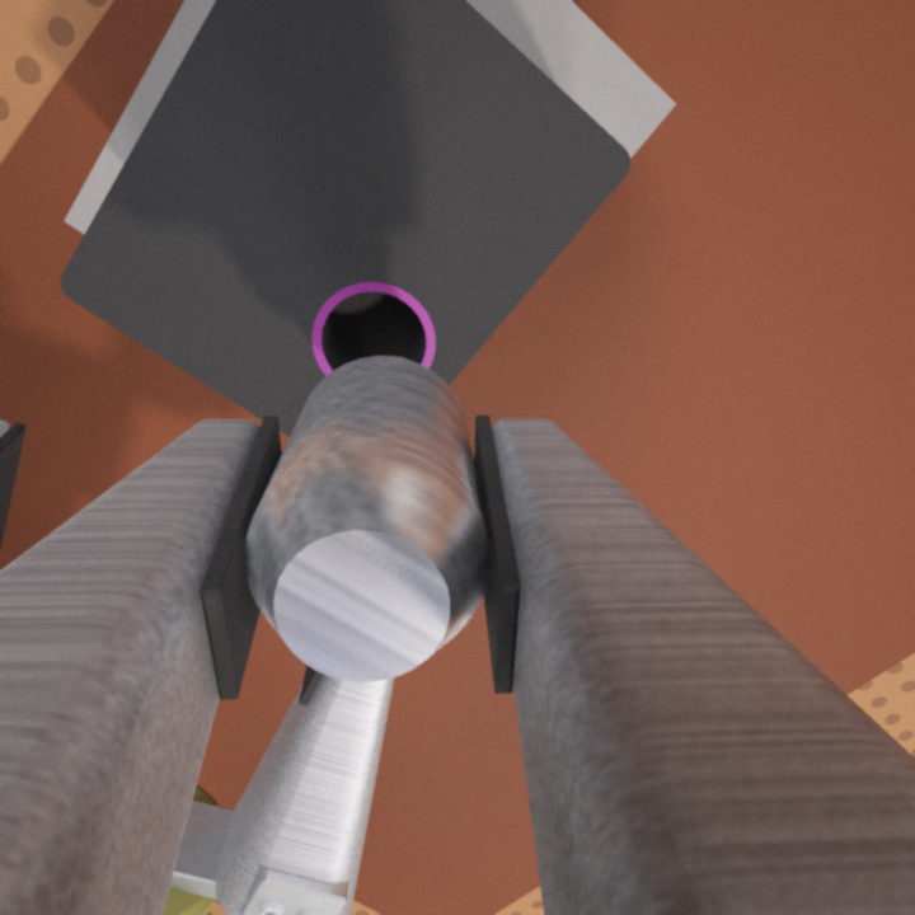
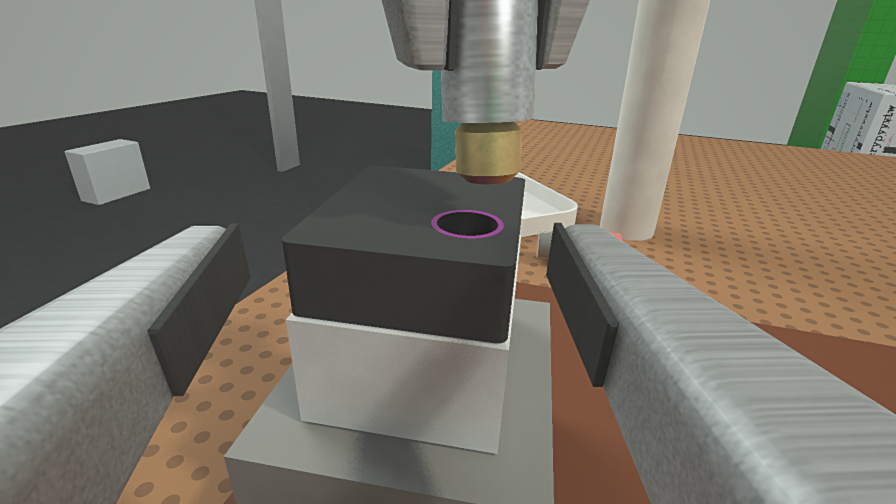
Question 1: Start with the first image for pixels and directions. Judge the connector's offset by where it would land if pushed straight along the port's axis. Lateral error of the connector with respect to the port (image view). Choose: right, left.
Right
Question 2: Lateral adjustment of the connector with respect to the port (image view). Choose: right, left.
Left
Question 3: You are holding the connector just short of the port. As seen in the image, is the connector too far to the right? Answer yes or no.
Yes
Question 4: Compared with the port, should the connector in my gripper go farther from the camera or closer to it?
It should go closer to the camera.
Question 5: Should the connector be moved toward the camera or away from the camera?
toward the camera
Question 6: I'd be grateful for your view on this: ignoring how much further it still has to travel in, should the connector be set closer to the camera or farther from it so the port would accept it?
closer
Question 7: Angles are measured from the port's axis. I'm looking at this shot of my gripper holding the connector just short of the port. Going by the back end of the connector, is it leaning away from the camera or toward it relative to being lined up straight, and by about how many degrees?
Toward the camera, 8°
